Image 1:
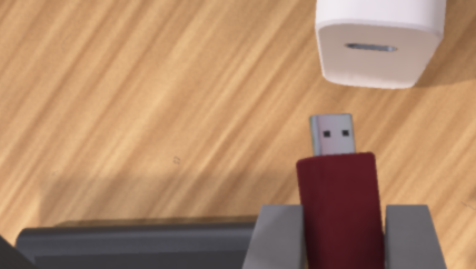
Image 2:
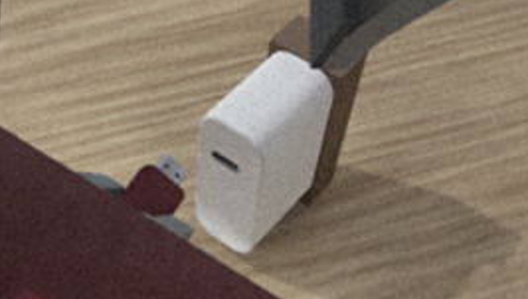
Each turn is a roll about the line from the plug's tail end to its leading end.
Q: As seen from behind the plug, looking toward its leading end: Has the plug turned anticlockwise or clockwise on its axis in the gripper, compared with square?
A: clockwise
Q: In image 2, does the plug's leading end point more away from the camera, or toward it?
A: away
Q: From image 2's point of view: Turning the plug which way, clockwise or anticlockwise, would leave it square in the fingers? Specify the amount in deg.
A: 30° anticlockwise
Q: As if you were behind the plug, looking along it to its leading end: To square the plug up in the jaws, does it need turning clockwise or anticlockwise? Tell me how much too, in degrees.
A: 30° anticlockwise
